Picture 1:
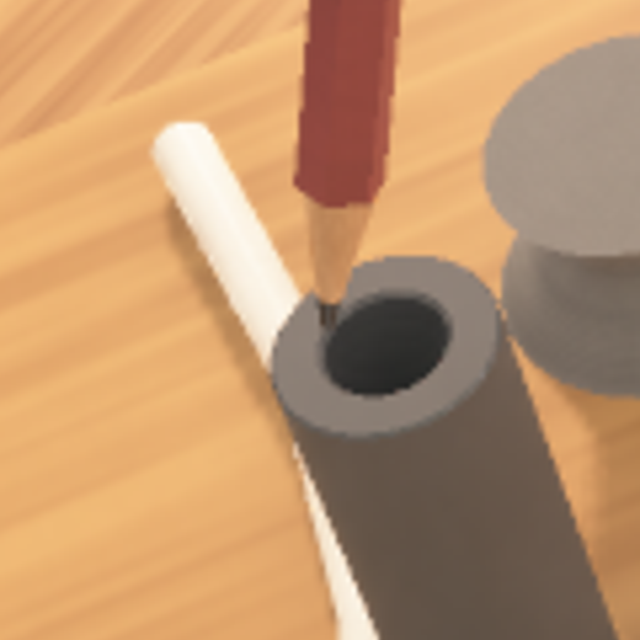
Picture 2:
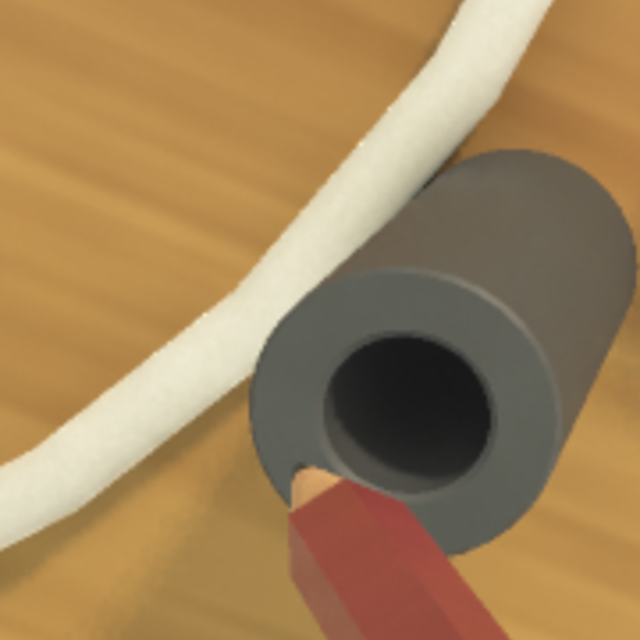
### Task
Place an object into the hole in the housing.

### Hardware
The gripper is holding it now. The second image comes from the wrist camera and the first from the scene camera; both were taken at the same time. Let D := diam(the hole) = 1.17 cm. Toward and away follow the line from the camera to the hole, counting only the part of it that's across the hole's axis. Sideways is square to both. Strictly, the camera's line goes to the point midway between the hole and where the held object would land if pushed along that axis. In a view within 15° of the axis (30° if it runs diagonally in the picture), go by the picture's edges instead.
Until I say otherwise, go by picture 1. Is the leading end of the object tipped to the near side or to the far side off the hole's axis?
Near side
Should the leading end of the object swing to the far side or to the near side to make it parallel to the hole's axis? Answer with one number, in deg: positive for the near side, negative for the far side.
-9
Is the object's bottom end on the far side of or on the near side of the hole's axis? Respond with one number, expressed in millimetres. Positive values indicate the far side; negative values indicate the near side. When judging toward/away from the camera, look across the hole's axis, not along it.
-3.7
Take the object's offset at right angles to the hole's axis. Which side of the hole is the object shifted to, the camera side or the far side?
The camera side, 3.7 mm.
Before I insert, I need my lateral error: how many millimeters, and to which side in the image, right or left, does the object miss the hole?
4.4 mm, left
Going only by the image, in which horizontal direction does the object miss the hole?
Leftward
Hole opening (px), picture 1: [384, 343]
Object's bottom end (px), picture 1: [326, 331]
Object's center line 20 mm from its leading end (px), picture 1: [342, 147]
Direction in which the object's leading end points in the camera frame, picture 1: [-0.16, 0.87, 0.47]
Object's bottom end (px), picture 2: [299, 468]
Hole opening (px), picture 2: [405, 417]
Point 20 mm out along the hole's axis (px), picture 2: [346, 496]
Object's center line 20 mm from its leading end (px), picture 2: [361, 559]
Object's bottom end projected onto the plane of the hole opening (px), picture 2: [326, 436]
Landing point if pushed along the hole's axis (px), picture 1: [350, 388]
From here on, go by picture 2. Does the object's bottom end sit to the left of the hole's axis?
Yes
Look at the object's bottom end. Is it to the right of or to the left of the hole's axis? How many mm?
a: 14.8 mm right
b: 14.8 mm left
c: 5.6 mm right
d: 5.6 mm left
d
